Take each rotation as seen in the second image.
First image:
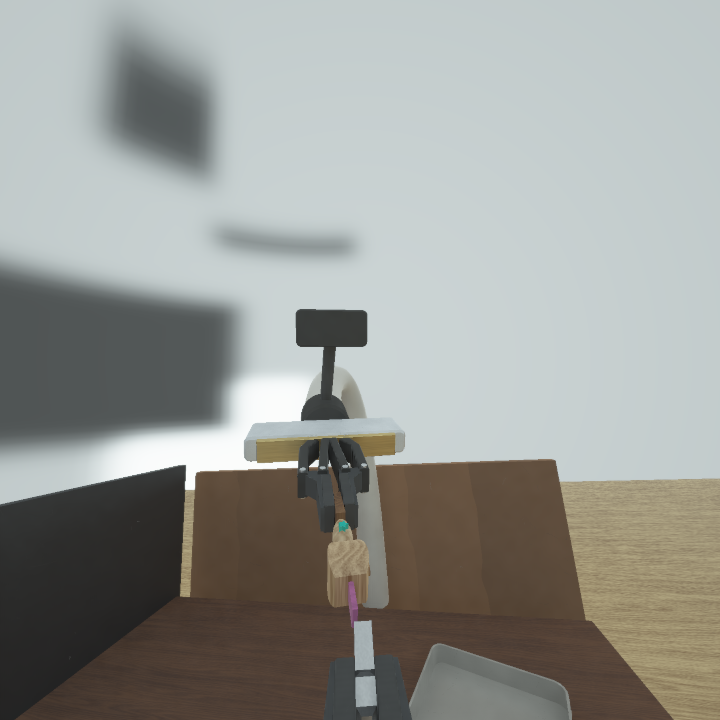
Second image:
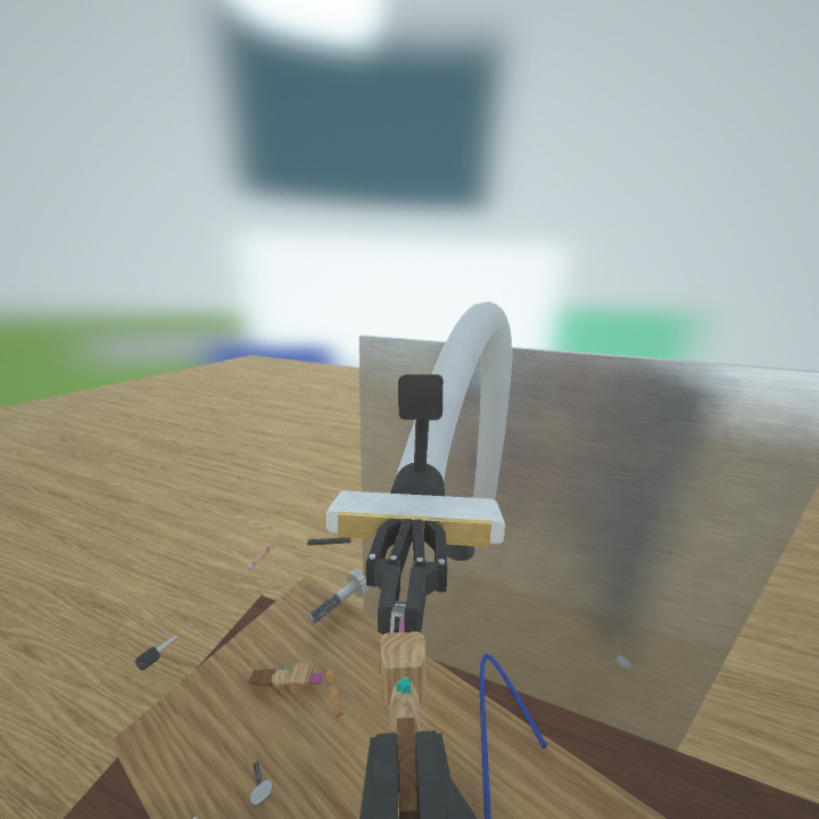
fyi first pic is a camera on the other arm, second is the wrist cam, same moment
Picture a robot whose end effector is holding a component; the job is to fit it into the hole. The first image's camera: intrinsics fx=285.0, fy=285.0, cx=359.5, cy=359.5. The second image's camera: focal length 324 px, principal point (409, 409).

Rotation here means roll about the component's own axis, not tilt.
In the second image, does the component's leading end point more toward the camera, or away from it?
Away
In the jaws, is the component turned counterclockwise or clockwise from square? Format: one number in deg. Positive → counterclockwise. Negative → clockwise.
0
